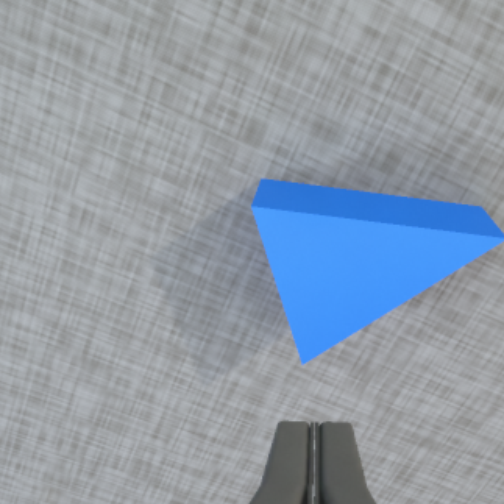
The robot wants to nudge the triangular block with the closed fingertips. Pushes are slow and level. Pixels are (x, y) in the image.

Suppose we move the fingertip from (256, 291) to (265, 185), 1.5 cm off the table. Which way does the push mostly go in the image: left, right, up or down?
up

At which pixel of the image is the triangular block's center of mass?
(350, 254)

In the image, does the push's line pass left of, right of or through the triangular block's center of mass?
Left of it

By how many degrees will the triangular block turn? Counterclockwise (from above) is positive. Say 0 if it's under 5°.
-17
